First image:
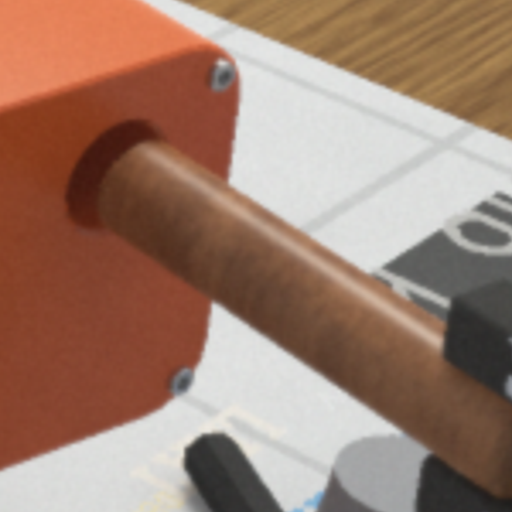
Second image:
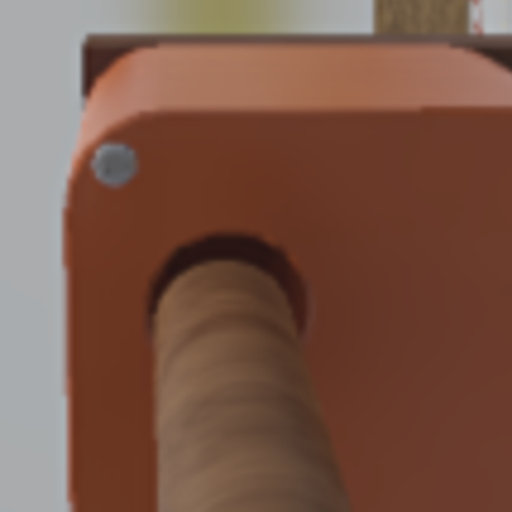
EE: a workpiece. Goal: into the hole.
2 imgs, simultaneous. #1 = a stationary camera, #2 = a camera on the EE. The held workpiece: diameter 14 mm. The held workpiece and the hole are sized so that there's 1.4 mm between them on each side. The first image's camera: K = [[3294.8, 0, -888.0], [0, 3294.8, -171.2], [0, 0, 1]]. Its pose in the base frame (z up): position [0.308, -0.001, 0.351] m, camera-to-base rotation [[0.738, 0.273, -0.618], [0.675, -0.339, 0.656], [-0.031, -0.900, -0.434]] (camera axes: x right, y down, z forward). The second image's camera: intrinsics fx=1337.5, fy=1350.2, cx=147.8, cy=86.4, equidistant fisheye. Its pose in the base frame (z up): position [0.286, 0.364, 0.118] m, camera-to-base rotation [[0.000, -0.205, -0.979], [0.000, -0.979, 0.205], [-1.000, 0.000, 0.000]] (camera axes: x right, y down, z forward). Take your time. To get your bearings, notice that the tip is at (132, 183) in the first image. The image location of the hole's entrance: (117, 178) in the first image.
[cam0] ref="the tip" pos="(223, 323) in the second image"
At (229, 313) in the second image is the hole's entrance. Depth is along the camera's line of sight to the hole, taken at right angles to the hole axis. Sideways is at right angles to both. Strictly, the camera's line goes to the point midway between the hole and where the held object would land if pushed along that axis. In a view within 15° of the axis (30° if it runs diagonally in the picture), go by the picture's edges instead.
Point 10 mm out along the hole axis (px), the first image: (169, 213)
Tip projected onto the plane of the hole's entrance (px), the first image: (117, 173)
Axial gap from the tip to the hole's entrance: 3.0 mm
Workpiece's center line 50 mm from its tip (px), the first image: (416, 372)
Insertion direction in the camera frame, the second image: [0.00, -0.16, 0.99]
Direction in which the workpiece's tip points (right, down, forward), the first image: [-0.44, -0.38, 0.81]
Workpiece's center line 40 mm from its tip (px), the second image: (251, 501)
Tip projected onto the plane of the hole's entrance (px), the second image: (221, 314)

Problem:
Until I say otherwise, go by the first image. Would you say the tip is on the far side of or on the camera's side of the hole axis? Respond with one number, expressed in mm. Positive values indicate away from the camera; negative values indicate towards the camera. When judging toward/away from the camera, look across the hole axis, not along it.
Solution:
-0.6
